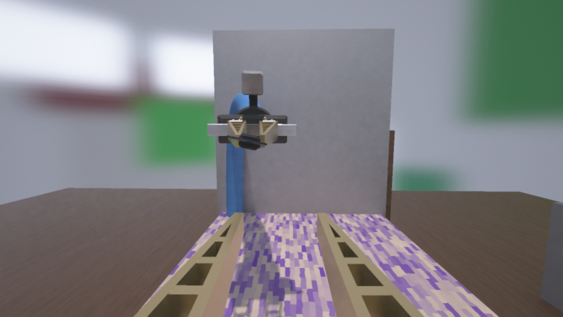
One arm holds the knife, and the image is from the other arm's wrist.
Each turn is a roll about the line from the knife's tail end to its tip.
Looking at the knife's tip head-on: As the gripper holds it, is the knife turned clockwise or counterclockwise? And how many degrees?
clockwise, 12 degrees
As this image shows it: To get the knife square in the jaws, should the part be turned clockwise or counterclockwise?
counterclockwise
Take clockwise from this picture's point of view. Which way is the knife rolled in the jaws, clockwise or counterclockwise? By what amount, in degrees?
clockwise, 12 degrees
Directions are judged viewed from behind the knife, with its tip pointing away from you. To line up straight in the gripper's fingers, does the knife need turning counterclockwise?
no
